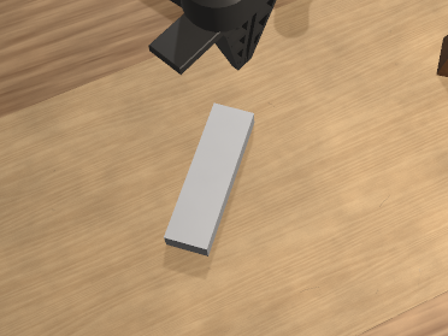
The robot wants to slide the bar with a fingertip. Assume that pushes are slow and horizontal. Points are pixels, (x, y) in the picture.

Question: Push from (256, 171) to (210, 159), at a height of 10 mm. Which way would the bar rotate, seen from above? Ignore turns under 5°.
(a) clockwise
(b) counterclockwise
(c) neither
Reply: b
